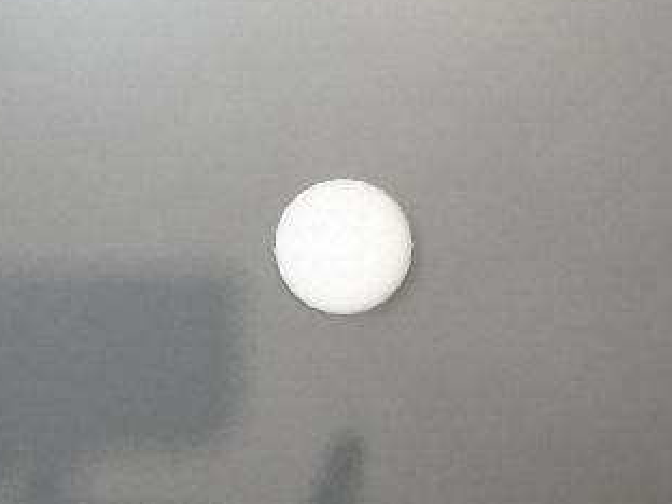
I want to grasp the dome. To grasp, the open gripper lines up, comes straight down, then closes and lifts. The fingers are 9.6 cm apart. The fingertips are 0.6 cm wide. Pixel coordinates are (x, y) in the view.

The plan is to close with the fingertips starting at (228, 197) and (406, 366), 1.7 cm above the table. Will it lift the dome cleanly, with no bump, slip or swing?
No.
